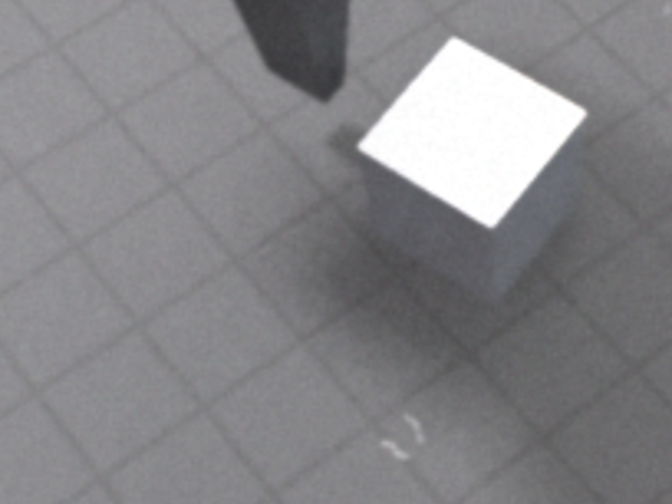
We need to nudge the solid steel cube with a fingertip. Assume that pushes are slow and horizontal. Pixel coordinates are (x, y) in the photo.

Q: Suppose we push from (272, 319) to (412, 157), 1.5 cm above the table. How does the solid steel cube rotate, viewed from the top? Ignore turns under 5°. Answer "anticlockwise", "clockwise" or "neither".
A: clockwise
